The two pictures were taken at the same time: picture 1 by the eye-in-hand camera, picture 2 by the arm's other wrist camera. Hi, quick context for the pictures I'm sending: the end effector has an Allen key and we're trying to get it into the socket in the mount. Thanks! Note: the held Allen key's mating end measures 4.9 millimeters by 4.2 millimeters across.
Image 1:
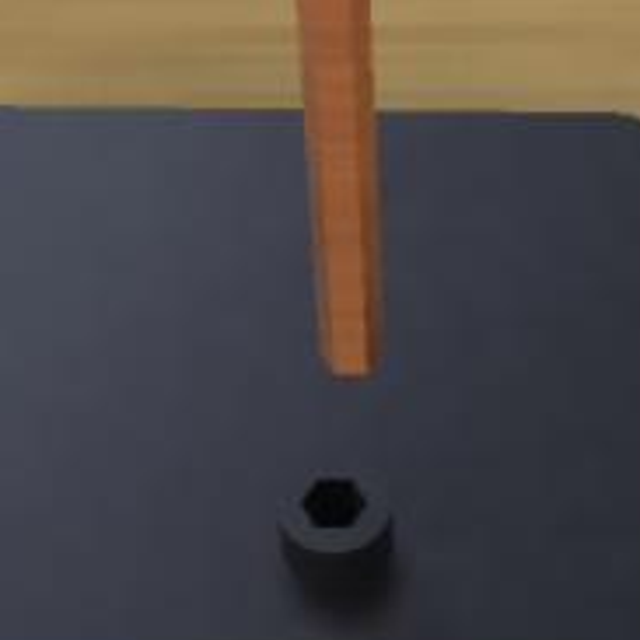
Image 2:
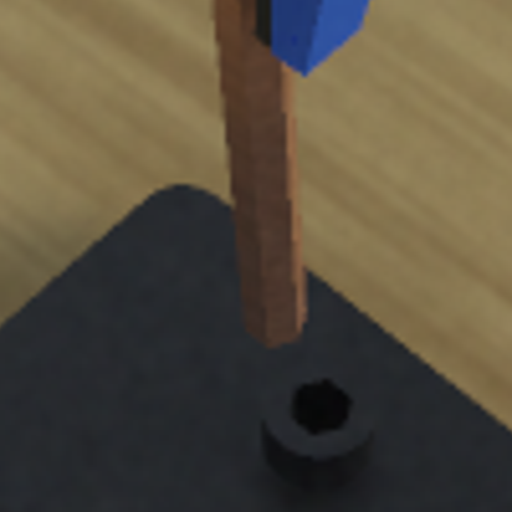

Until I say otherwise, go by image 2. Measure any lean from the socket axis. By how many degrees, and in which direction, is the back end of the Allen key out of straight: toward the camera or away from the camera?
3°, toward the camera

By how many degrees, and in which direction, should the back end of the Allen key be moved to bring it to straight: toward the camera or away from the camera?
3°, away from the camera

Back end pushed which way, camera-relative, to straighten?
Away from the camera.

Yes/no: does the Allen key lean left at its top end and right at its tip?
yes

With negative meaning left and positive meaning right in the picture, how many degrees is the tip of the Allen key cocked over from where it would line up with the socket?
3°

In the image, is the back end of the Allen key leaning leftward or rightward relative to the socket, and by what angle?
Leftward, 3°

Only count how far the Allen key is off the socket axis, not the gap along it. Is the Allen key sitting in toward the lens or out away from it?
in

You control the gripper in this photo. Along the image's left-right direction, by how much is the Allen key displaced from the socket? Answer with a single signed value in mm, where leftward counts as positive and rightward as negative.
+4 mm

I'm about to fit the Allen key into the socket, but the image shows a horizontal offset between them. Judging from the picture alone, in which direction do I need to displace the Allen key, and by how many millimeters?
Right, 4 mm.
